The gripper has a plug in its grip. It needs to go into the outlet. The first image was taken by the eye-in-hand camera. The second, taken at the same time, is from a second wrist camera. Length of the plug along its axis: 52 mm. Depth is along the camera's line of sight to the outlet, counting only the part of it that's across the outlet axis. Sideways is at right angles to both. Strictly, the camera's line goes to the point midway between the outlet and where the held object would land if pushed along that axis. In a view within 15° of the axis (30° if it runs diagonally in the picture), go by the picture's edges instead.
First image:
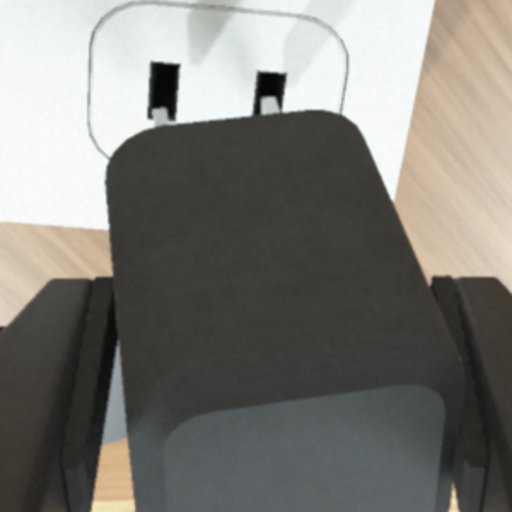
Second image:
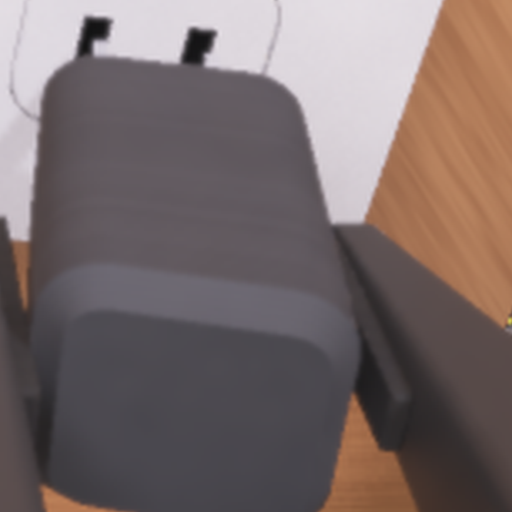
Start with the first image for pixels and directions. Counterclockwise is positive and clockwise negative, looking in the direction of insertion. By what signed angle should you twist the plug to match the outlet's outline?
-6°

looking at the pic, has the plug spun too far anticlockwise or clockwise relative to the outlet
anticlockwise

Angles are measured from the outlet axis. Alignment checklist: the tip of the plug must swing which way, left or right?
right

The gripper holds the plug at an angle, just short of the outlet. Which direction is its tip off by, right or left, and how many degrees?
Left, 10 degrees

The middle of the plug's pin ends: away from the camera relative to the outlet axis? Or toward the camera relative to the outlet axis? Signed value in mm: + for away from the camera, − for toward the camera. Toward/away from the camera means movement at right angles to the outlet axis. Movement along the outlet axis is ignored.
0.8
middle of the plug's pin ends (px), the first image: (214, 123)
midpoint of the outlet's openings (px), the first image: (216, 96)
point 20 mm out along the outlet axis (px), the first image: (208, 200)
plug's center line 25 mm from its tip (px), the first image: (249, 266)
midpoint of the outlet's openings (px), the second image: (143, 51)
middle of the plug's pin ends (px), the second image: (153, 69)
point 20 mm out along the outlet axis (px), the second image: (185, 160)
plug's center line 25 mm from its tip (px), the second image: (166, 211)
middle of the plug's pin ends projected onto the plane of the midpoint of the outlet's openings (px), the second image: (144, 46)
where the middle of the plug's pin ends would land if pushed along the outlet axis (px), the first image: (216, 102)
